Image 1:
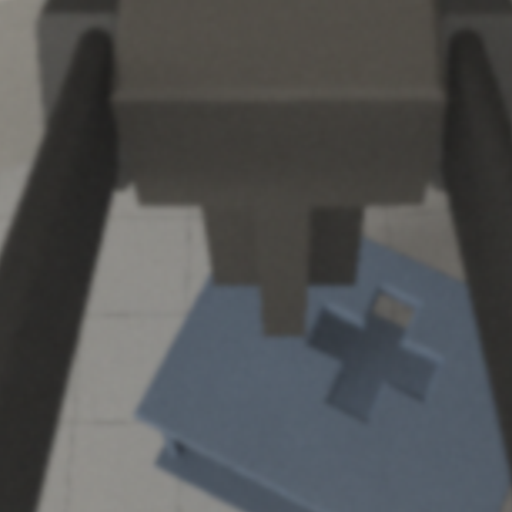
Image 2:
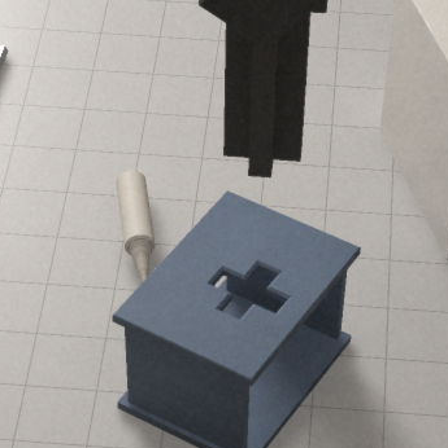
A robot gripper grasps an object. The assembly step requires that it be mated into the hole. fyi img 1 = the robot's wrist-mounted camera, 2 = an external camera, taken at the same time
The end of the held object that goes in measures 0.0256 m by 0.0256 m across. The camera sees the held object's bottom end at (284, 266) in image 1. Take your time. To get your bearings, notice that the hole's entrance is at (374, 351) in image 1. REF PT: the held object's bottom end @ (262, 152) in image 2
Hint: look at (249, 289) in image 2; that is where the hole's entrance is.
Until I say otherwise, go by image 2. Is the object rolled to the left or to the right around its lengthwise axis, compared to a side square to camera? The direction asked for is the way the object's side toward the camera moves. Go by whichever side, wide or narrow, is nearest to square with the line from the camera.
Left
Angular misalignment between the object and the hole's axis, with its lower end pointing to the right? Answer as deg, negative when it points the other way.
0
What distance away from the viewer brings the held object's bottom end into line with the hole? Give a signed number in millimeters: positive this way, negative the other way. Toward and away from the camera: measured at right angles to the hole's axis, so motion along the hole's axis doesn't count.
-18.7
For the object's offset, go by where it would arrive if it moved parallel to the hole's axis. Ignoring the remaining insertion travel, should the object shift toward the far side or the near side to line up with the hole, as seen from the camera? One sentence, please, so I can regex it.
It should shift toward the near side.
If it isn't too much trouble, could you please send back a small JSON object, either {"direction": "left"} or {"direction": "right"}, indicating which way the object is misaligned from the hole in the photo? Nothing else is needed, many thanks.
{"direction": "right"}
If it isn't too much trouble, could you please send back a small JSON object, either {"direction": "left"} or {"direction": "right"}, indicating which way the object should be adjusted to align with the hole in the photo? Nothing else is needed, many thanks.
{"direction": "left"}
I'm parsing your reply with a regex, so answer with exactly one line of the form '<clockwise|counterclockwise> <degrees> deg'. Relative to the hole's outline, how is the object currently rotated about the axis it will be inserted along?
counterclockwise 26 deg
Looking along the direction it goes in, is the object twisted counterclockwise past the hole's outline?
Yes.
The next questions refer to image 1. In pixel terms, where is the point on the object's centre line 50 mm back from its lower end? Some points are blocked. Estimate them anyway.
(282, 145)
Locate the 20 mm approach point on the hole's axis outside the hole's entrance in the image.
(380, 320)
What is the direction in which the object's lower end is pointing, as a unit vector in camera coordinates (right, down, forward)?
[-0.01, 0.55, 0.83]
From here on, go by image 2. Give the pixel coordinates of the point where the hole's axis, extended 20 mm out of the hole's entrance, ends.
(250, 247)
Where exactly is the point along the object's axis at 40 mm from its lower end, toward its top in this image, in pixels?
(266, 53)
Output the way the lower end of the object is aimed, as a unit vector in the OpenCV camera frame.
[-0.01, 0.61, 0.79]
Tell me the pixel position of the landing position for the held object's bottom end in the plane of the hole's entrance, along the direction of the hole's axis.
(258, 252)
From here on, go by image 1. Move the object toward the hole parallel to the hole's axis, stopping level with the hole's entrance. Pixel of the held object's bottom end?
(285, 343)
